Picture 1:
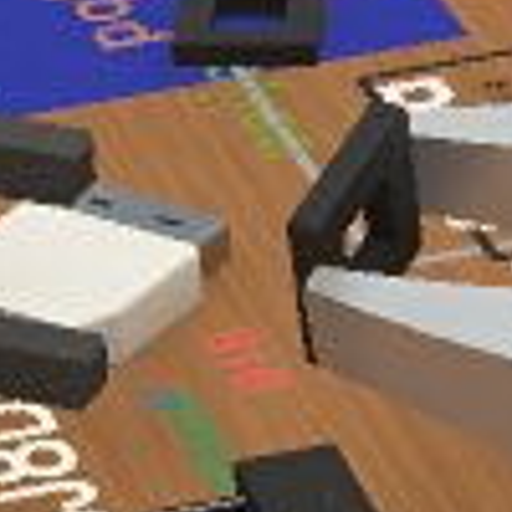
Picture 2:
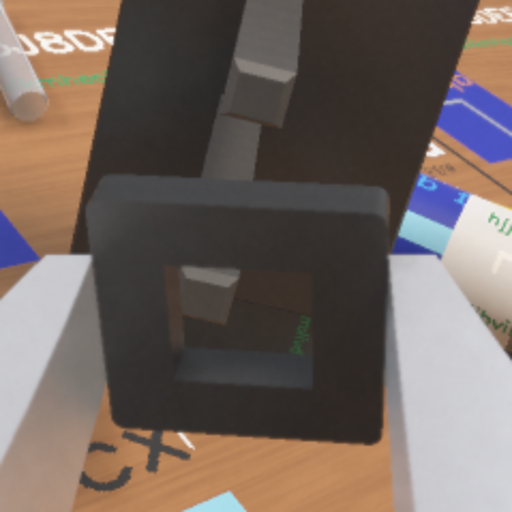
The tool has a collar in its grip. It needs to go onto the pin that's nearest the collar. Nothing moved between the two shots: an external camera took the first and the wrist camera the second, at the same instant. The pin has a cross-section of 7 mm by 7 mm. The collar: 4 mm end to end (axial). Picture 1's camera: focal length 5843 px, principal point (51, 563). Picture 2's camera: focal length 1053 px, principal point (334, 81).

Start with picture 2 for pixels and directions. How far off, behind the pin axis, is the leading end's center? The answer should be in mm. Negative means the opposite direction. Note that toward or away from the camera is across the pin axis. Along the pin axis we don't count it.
4

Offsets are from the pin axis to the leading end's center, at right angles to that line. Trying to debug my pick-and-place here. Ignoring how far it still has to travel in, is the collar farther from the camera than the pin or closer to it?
Farther
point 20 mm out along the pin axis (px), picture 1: (243, 197)
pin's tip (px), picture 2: (257, 97)
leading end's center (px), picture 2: (248, 296)

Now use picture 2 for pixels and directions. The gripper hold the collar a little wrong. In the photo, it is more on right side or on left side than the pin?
Right side

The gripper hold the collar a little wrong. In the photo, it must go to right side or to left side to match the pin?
Left side
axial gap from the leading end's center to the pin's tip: 31 mm
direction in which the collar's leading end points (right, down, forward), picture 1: [-0.87, -0.27, 0.41]
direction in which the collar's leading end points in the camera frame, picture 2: [0.09, -0.44, 0.89]
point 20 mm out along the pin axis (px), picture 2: (242, 188)
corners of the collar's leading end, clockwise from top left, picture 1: (375, 93), (392, 237), (304, 366), (284, 222)
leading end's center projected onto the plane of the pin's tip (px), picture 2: (269, 131)
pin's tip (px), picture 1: (86, 170)

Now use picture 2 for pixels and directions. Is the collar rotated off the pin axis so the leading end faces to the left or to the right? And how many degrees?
right, 5°

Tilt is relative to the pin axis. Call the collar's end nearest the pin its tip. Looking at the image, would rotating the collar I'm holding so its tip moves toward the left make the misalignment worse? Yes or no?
No
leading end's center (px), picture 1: (339, 230)

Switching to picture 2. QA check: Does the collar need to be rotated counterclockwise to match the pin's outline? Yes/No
No
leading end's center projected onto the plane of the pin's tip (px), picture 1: (96, 189)
